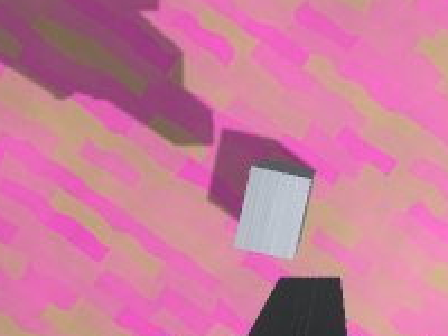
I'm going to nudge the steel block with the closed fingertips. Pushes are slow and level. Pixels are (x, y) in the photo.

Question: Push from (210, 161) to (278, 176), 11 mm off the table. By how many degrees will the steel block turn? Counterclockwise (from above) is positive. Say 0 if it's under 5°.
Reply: -42
